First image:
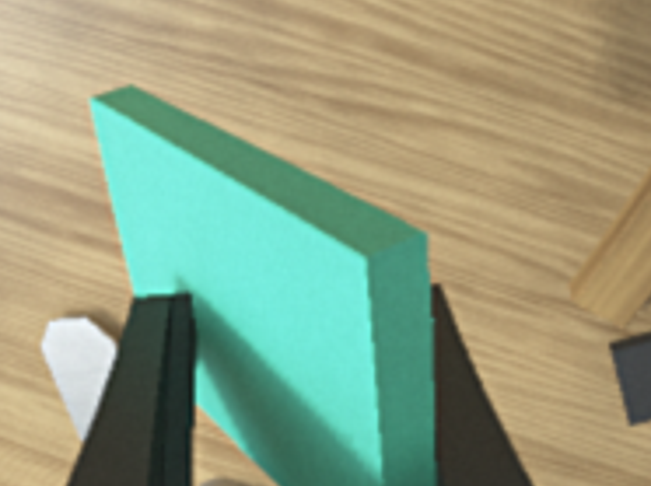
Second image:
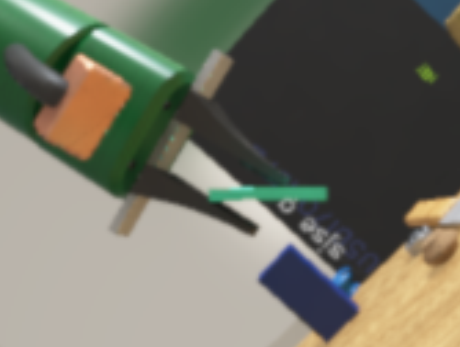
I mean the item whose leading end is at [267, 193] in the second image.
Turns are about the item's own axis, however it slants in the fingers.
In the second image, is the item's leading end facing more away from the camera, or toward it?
Toward

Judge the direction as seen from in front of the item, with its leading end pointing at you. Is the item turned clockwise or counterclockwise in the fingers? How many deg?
Counterclockwise, 32°
